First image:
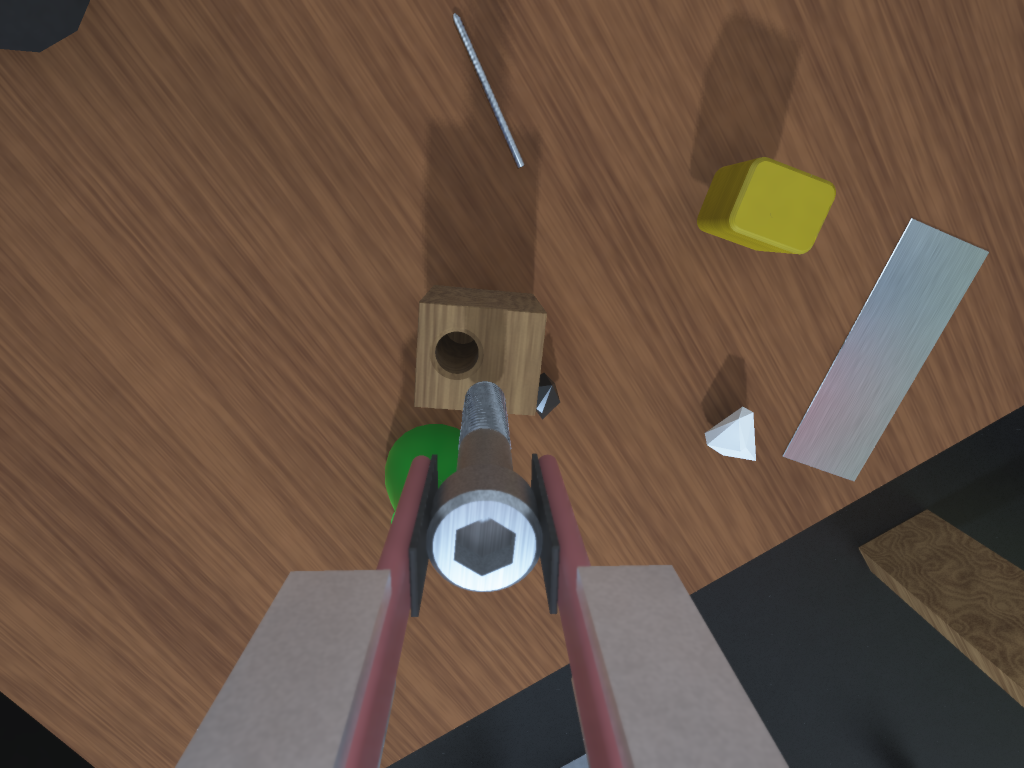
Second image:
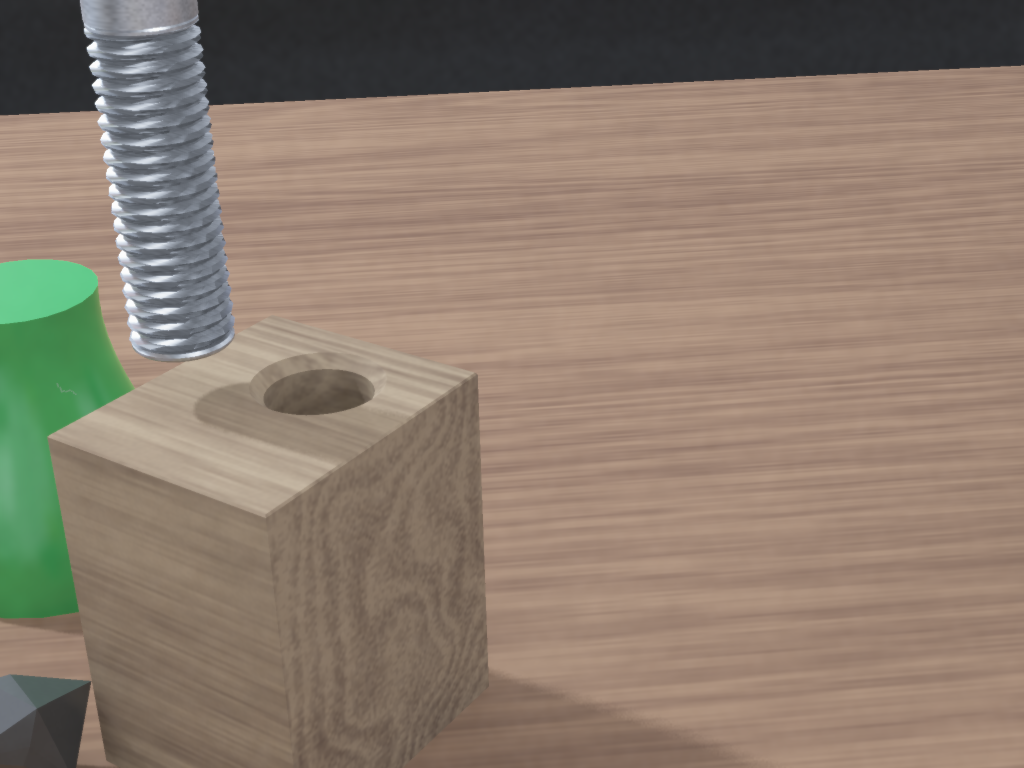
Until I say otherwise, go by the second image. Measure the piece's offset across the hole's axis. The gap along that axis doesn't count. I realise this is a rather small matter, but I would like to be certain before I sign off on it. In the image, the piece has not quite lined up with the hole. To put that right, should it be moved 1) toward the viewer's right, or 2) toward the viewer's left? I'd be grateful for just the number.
1
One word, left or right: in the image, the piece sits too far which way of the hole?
left
